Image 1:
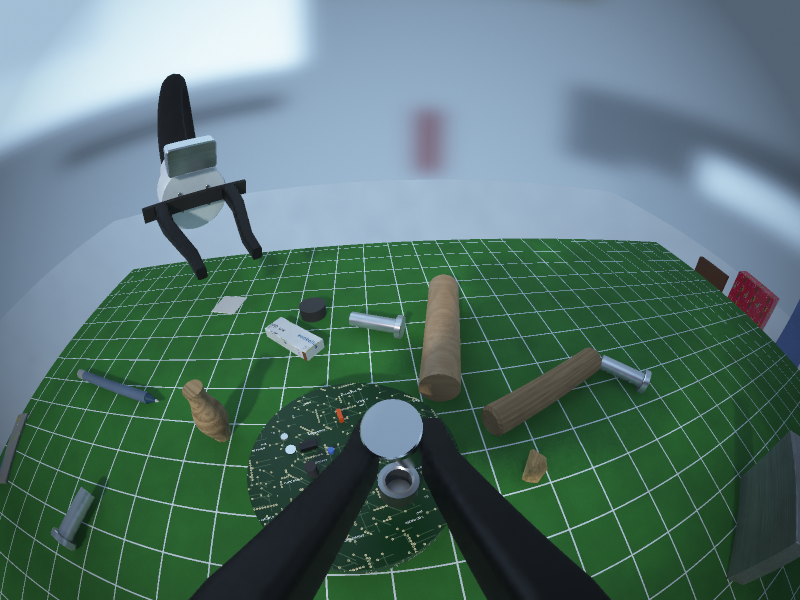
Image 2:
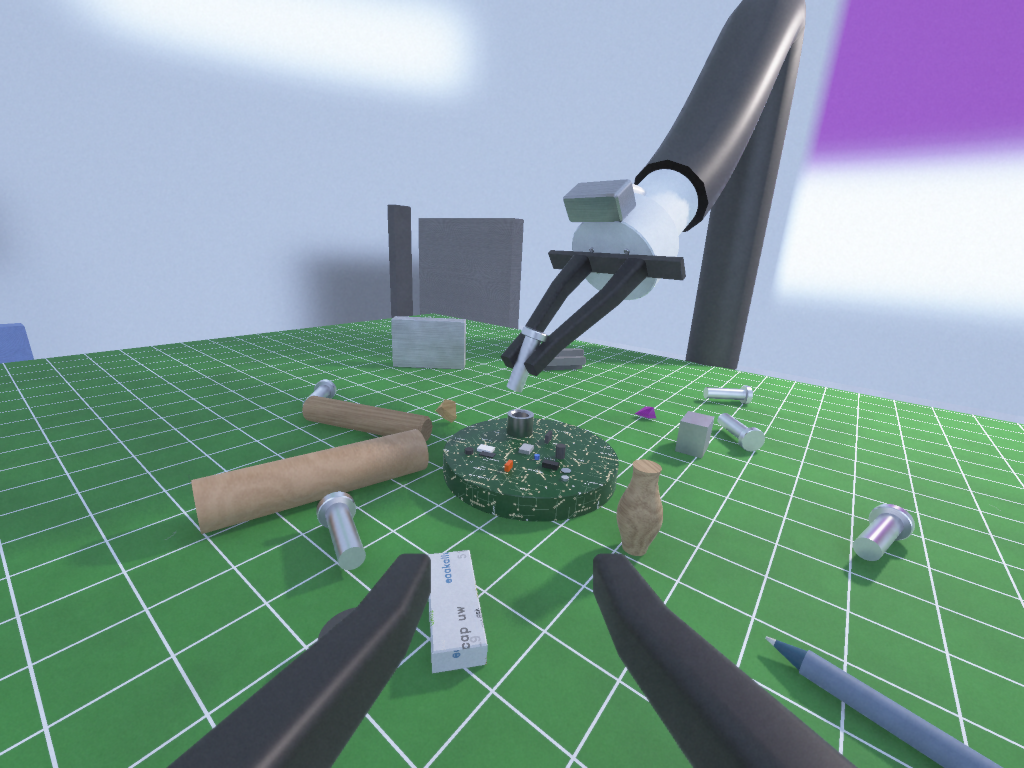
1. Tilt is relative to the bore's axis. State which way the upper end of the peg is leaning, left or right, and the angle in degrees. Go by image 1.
Left, 8 degrees
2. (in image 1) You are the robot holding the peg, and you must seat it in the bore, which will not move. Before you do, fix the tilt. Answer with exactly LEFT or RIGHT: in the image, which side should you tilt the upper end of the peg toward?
RIGHT
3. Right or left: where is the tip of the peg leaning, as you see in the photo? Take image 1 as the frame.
right
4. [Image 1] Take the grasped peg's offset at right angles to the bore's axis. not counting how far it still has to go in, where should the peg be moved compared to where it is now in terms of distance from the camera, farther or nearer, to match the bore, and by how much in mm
nearer, 3.9 mm
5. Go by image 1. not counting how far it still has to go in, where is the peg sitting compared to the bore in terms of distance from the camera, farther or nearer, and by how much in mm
farther, 3.9 mm
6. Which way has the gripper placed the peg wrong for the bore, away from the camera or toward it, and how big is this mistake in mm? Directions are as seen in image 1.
Away from the camera, 3.9 mm.
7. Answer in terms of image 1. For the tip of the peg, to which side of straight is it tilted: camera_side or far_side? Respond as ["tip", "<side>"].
["tip", "far_side"]
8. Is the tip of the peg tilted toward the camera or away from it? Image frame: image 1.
away
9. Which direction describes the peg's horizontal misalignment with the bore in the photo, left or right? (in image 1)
Right
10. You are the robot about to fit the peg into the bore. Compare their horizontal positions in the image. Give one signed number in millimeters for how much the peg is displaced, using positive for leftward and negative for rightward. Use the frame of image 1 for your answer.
-4.4 mm
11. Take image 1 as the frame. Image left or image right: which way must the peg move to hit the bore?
Image left
